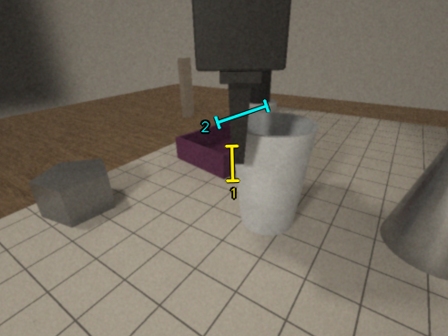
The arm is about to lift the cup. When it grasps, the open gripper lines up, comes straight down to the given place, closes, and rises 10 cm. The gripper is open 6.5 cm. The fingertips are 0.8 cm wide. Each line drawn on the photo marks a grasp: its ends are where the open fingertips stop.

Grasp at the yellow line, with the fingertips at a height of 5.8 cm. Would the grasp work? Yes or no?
No
